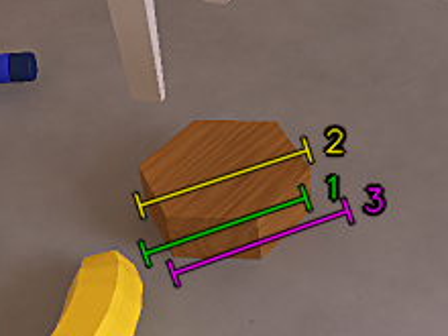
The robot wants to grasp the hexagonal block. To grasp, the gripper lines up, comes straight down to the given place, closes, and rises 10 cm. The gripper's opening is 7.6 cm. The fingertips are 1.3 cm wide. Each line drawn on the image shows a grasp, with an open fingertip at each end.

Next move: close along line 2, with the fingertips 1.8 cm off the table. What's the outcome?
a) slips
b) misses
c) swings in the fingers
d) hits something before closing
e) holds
e
